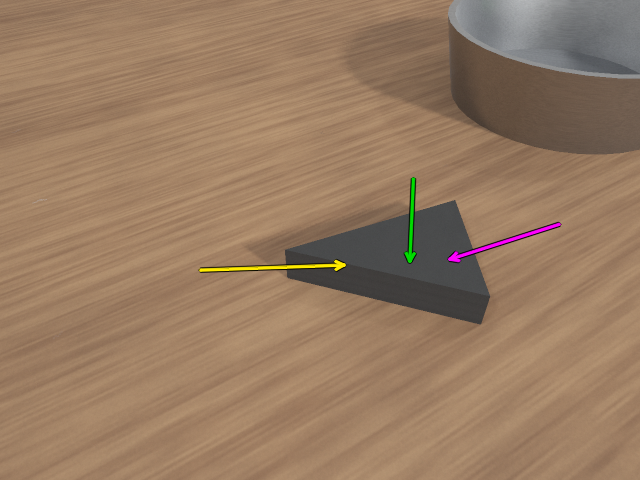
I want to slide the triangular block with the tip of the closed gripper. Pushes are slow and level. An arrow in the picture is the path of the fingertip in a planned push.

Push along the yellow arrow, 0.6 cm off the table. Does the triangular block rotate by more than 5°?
No.
